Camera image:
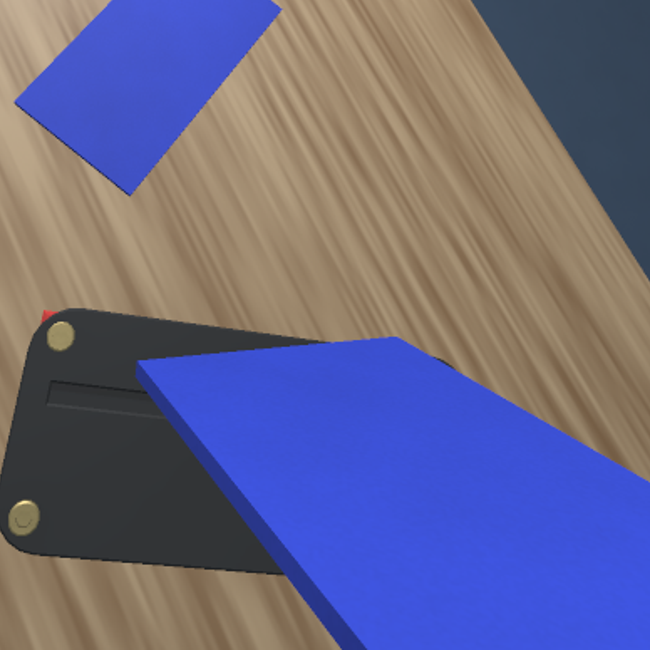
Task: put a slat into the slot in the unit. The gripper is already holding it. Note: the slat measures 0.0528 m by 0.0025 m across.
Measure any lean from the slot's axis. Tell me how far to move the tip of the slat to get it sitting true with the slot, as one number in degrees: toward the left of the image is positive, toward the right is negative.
-14°

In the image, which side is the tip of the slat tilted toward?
Left

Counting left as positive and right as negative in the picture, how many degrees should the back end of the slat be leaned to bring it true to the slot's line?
14°

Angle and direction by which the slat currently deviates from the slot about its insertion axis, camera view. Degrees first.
9° counterclockwise

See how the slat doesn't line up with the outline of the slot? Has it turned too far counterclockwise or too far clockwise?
counterclockwise

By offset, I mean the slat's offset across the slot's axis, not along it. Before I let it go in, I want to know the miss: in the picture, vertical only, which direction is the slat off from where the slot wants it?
Up

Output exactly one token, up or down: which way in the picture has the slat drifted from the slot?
up

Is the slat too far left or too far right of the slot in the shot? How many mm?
Right, 12.2 mm

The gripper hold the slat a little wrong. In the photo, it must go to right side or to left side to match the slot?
Left side

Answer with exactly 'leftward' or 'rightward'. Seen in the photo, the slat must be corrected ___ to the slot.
leftward

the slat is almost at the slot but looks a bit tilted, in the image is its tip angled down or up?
its tip is angled up.
